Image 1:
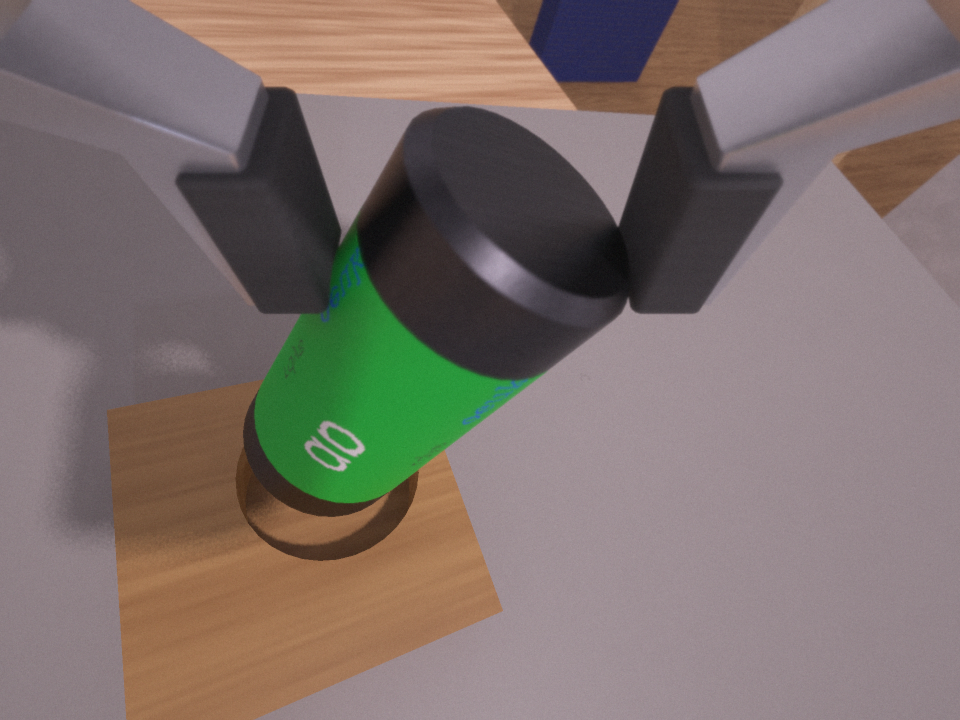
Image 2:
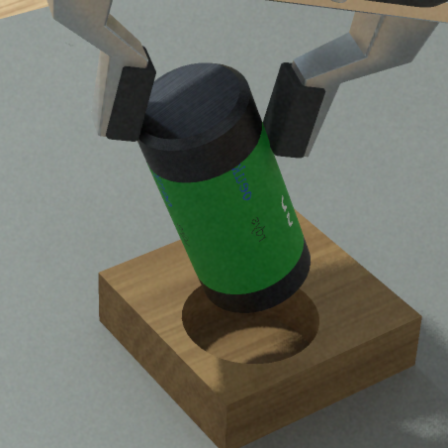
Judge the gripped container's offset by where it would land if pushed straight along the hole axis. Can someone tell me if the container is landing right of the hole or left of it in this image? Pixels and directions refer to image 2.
It's landing right of it.
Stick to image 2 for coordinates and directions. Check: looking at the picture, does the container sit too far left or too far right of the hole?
Too far right
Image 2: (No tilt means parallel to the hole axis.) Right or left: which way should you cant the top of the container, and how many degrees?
Right, 17 degrees
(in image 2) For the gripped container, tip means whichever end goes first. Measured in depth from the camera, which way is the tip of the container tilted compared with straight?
Away from the camera
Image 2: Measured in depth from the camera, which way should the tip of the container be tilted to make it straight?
Toward the camera
